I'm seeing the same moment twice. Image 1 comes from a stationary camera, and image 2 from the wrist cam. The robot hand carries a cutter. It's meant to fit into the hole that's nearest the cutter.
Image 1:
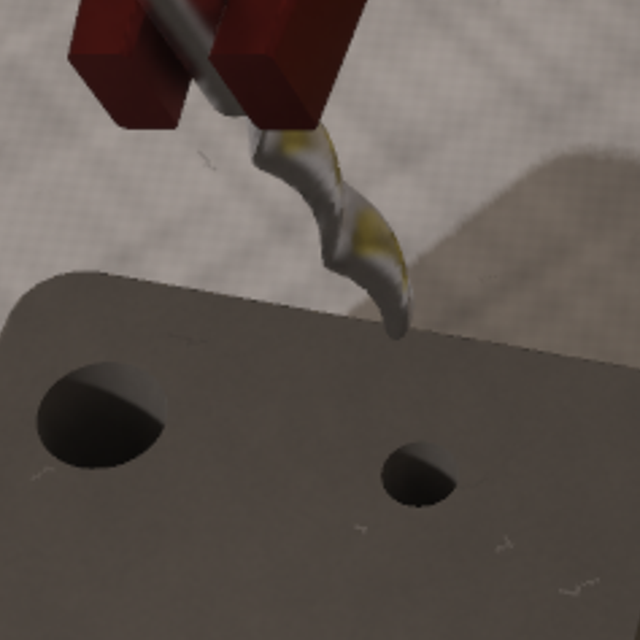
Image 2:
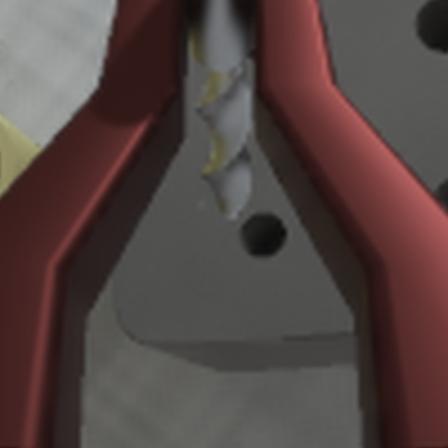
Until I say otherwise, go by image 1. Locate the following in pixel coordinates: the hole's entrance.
(420,474)

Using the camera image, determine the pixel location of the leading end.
(398,307)

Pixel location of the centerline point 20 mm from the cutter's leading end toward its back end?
(312,180)

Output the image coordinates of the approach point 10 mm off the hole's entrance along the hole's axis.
(415,404)

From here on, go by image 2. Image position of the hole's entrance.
(262,235)

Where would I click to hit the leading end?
(227,198)

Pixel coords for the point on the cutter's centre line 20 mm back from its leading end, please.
(223,117)

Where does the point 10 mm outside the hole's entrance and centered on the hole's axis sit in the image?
(244,219)

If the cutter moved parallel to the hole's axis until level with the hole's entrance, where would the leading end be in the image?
(269,236)

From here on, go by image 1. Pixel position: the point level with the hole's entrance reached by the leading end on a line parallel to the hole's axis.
(410,469)

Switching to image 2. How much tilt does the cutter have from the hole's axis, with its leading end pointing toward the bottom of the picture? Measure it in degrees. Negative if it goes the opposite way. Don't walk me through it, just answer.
11.6

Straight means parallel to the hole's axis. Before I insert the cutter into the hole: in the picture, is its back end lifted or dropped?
Lifted

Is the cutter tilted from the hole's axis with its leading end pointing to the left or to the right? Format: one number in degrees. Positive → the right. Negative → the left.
-13.7

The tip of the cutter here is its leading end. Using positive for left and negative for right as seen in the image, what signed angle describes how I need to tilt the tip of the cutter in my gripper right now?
-13.7°

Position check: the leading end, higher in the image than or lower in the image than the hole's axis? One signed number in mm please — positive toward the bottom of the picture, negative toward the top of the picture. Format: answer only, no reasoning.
0.3

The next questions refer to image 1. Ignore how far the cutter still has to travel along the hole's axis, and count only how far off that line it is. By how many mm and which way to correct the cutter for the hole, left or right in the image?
0.8 mm right

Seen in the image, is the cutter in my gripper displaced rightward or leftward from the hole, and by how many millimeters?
Leftward, 0.8 mm

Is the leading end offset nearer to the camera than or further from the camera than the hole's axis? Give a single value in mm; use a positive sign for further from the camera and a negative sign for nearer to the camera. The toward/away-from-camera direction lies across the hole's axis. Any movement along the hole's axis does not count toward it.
0.6
